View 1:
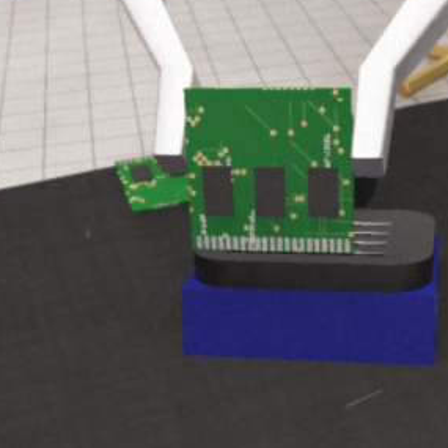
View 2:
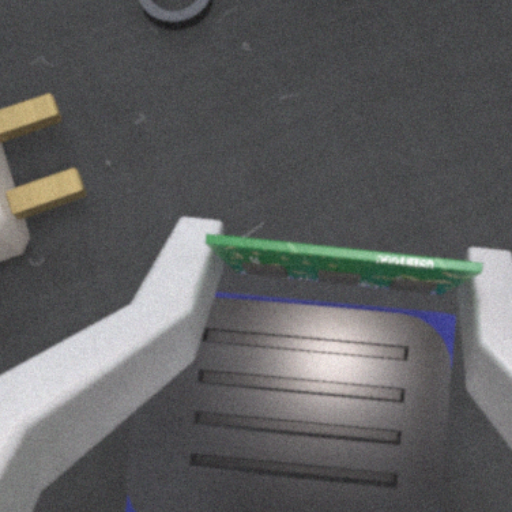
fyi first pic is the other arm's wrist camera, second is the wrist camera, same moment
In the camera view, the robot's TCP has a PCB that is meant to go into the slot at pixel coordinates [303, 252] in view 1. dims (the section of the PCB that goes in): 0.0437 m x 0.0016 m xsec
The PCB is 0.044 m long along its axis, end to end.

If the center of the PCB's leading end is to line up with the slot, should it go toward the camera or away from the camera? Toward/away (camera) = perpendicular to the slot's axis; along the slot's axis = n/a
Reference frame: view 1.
Away
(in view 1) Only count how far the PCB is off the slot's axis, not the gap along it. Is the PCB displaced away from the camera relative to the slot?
No
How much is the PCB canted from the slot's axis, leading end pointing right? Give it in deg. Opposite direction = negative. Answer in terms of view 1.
0.3
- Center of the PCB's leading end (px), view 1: (272, 250)
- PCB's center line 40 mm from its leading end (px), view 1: (266, 102)
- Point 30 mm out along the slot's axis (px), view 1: (301, 147)
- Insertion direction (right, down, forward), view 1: [0.03, 0.95, 0.32]
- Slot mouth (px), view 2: (304, 344)
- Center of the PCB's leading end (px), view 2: (339, 280)
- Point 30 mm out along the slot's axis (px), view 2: (298, 341)
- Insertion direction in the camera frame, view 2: [0.03, 0.06, 1.00]
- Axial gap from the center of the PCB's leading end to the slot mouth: 5 mm
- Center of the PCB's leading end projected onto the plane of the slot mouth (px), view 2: (338, 282)
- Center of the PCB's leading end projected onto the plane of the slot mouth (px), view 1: (273, 268)
